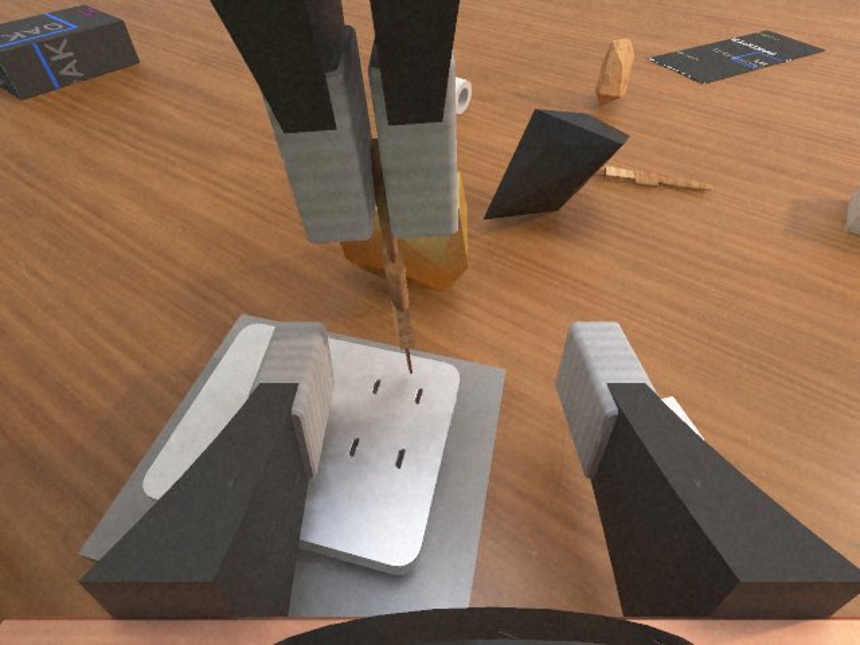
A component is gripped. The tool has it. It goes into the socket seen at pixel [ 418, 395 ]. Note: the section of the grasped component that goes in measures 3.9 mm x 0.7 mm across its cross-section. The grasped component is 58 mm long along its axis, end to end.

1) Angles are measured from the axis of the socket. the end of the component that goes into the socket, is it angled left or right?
right

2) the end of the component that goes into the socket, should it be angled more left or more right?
left

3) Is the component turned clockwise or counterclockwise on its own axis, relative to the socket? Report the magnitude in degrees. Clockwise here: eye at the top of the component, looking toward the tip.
27 degrees counterclockwise

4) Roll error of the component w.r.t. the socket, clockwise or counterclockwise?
Counterclockwise

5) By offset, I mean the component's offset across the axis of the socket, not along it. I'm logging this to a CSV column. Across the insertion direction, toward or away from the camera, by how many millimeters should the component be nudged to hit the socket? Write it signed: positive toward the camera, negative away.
5.6

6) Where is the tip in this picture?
[410, 369]

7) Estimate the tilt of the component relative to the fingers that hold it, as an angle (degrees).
0

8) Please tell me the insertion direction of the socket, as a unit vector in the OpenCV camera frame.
[-0.02, 0.66, 0.75]

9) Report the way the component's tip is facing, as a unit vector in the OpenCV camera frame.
[0.08, 0.67, 0.73]

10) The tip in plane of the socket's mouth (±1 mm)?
No

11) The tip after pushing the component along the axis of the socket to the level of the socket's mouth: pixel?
[409, 376]

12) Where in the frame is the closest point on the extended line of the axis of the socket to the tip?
[418, 388]
